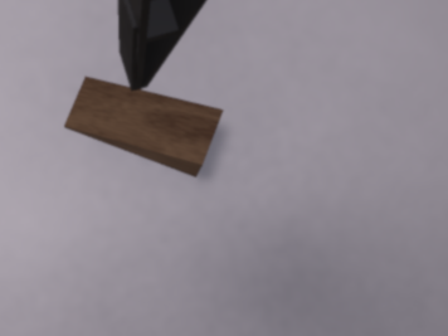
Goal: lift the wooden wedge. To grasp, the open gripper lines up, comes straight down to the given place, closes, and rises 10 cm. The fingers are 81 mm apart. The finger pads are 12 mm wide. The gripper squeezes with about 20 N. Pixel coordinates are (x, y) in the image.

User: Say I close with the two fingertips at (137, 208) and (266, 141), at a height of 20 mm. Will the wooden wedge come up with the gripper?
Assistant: No.
